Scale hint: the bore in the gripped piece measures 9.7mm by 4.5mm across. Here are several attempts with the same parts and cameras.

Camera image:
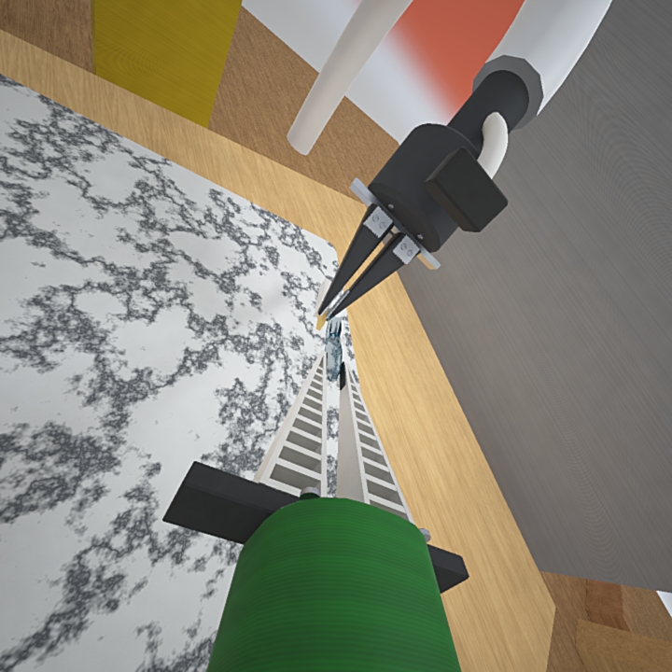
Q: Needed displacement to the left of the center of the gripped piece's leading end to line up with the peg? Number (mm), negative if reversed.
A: 10.8
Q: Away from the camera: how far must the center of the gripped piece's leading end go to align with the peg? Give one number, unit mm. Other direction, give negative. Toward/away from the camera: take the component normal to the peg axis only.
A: 4.5
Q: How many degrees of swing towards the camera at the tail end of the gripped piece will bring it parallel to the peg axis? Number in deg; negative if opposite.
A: -1
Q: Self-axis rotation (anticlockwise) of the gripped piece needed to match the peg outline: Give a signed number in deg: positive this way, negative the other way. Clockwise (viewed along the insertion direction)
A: -20

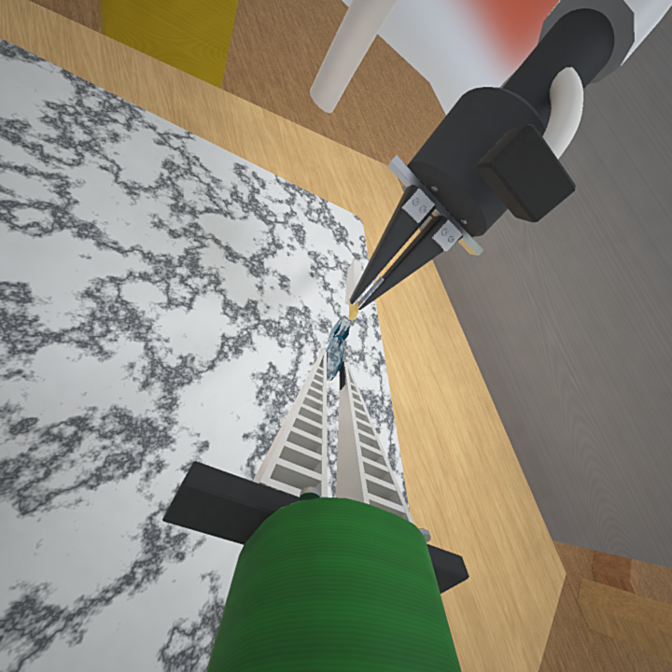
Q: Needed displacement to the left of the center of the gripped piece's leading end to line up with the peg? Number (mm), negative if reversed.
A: -10.6
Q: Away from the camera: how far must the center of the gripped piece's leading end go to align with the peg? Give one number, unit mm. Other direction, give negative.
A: -6.2
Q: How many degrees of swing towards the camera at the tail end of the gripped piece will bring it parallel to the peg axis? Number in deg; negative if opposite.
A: -10
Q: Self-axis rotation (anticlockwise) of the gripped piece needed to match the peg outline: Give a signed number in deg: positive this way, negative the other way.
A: 3

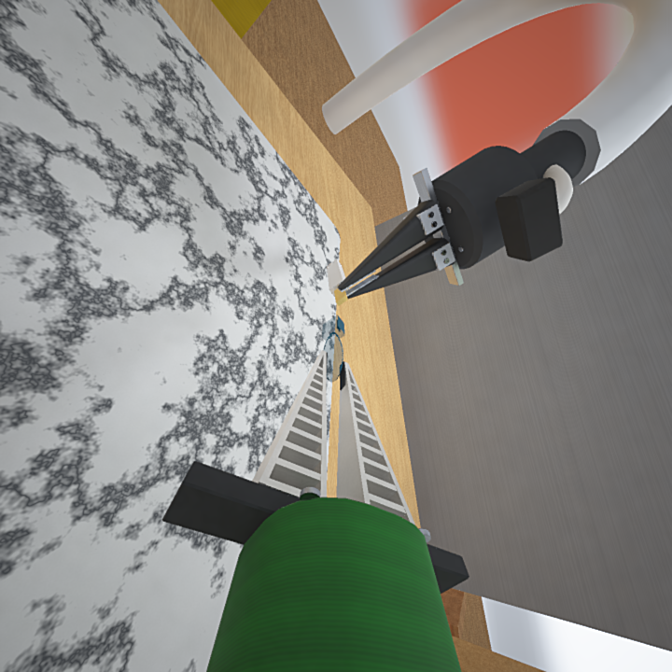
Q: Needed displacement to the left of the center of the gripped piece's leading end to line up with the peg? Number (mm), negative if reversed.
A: -9.8
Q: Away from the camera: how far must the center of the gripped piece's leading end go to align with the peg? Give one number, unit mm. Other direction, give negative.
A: -18.2
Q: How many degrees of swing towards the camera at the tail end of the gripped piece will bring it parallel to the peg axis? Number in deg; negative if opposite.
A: -1
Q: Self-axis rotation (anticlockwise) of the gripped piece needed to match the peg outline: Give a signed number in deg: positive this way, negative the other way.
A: 0

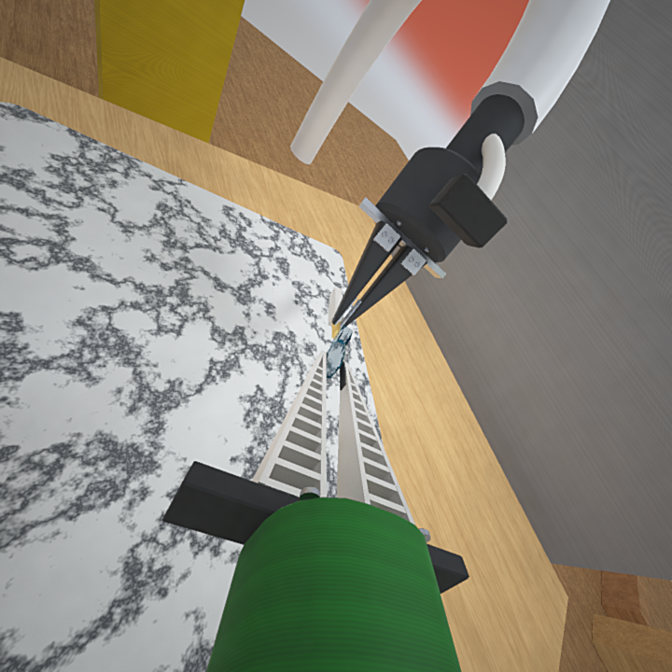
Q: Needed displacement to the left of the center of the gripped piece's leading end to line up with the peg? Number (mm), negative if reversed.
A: 6.8
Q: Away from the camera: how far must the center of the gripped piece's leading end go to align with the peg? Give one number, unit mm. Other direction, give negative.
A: 9.4
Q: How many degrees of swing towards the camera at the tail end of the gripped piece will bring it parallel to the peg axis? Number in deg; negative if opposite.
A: -9
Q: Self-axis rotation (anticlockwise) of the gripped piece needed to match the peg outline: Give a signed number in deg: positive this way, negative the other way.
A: 1

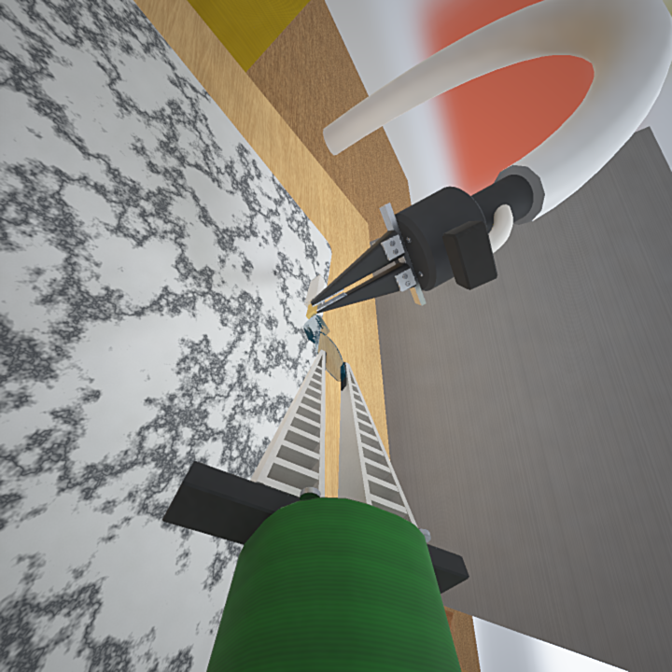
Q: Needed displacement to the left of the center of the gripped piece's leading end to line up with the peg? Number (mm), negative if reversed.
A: 2.7
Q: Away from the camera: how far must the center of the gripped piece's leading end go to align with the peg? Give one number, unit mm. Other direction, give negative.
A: 3.0
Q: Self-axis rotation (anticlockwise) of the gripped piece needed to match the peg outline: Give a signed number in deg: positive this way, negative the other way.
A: -12

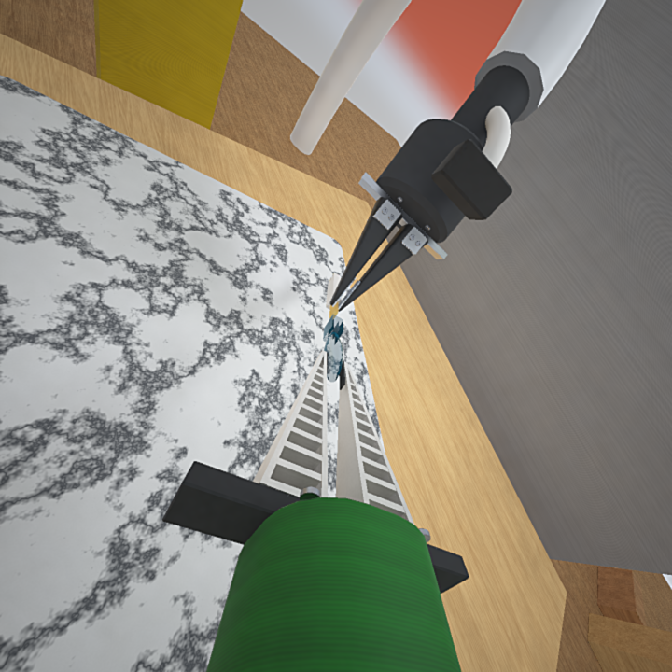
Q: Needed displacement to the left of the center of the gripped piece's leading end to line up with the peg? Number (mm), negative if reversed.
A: 0.0
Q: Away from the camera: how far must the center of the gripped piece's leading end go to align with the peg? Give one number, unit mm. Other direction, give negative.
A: 0.0
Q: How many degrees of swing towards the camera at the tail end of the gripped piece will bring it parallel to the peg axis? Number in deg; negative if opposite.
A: 0
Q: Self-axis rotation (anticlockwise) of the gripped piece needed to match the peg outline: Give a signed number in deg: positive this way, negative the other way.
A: 0

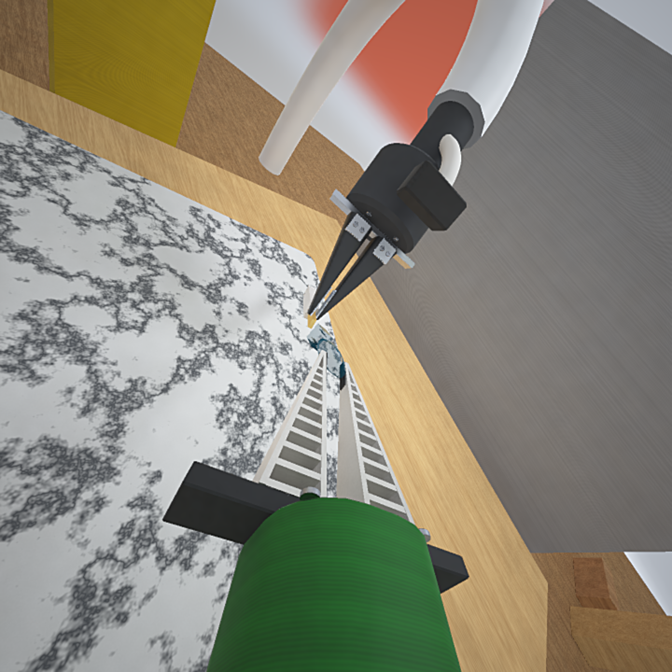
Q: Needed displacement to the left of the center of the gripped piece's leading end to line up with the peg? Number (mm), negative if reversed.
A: 3.2
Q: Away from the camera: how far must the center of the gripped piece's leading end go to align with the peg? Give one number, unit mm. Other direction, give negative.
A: -0.4
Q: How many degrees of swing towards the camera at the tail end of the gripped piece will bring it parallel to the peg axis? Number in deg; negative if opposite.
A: -4
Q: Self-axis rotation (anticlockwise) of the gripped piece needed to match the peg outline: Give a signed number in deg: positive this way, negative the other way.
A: 11

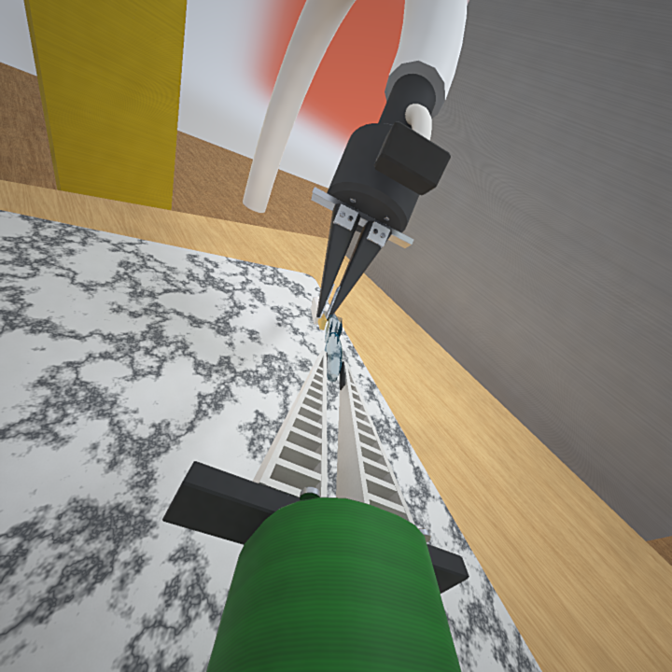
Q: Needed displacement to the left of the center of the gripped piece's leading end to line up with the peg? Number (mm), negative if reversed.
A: 8.0
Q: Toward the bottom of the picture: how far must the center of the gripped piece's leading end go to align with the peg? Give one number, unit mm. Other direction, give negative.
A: 3.0
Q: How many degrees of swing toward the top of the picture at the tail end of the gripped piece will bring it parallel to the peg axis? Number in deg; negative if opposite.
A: 11
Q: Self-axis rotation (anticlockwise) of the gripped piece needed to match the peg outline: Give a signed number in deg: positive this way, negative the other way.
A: 0
